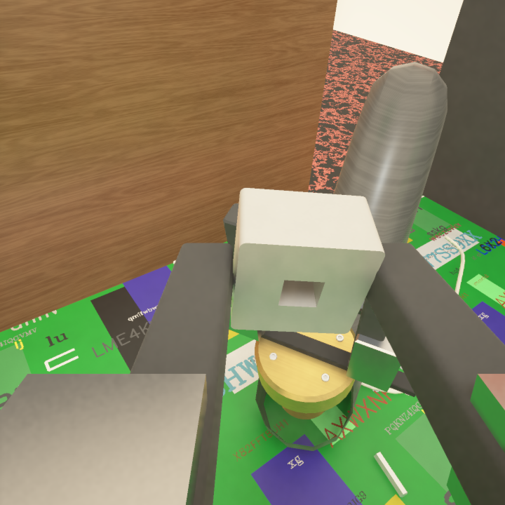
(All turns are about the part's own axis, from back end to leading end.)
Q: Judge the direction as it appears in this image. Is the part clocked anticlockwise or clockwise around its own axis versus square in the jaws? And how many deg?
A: Clockwise, 6°
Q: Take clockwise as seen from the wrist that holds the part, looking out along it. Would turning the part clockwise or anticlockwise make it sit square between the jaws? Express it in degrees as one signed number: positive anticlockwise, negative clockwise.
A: 6
